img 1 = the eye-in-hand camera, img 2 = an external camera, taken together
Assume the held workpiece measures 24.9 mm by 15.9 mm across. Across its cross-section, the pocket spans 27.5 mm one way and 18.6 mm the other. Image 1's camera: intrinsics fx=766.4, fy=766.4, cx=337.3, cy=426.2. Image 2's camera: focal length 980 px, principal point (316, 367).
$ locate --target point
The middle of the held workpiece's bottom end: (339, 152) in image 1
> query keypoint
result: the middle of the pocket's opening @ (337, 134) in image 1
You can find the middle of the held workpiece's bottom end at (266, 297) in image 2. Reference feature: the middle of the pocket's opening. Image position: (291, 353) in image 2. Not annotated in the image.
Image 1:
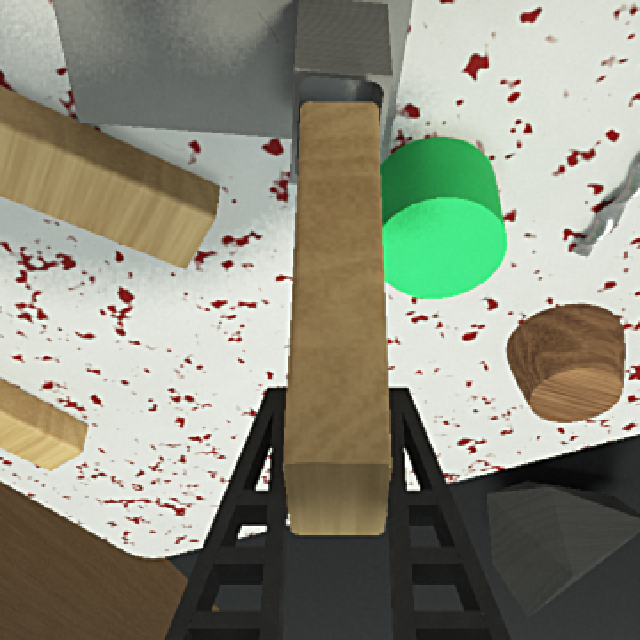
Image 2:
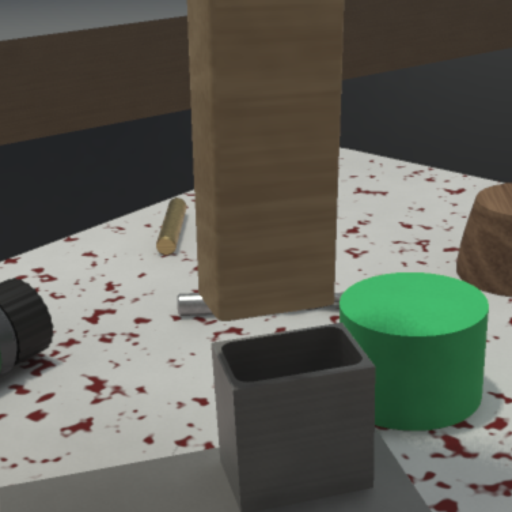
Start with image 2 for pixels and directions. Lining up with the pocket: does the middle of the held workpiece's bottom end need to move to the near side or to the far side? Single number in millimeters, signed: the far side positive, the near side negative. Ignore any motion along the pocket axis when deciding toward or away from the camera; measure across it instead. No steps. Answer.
1
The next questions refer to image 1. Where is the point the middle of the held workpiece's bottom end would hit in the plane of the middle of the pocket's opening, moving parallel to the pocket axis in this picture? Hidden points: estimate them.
(339, 115)
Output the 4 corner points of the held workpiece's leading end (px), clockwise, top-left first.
(300, 101), (378, 101), (373, 198), (304, 198)
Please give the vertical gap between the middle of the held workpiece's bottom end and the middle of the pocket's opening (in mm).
14
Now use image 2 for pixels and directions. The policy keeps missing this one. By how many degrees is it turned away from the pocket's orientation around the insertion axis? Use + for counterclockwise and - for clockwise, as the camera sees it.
5°
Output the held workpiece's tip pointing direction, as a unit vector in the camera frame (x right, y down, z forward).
[-0.02, 0.88, 0.48]
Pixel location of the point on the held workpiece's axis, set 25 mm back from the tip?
(265, 179)
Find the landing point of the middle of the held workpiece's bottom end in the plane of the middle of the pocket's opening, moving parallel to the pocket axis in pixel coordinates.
(268, 356)
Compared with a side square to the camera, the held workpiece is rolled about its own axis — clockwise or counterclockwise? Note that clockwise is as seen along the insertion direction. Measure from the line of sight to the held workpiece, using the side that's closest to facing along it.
Counterclockwise
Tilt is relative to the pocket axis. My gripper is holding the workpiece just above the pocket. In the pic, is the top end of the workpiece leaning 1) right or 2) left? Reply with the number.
1
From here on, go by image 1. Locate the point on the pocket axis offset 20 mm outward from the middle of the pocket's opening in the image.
(337, 190)
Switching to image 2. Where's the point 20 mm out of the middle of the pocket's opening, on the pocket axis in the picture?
(288, 266)
